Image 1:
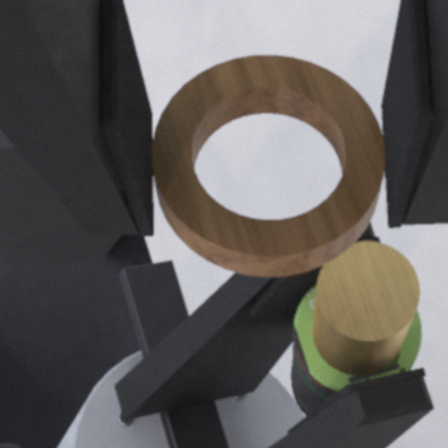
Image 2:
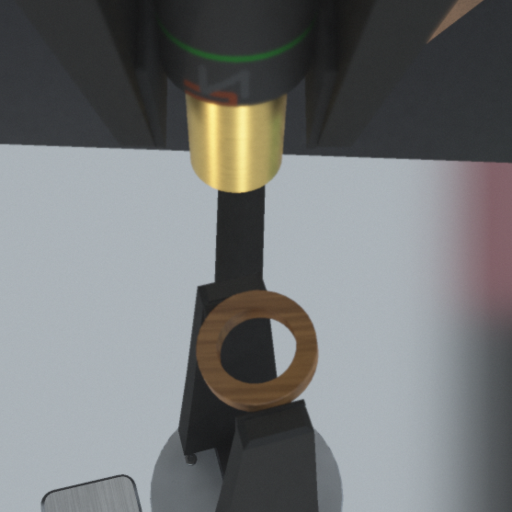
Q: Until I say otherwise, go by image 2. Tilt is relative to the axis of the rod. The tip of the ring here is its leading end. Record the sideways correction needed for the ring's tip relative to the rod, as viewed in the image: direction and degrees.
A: Right, 8°
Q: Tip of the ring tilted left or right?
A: Left
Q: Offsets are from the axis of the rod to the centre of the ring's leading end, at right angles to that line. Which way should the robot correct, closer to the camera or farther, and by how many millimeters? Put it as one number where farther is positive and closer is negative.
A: +17 mm
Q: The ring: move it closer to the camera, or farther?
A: Farther
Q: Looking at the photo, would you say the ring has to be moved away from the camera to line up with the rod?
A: Yes
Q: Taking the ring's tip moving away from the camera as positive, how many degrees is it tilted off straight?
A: -5°
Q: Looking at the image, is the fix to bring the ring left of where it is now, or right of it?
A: The fix is to bring it left.
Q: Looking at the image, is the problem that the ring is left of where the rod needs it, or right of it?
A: It's right of it.
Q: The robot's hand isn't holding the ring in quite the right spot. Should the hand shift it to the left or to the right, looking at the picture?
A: It should shift it to the left.
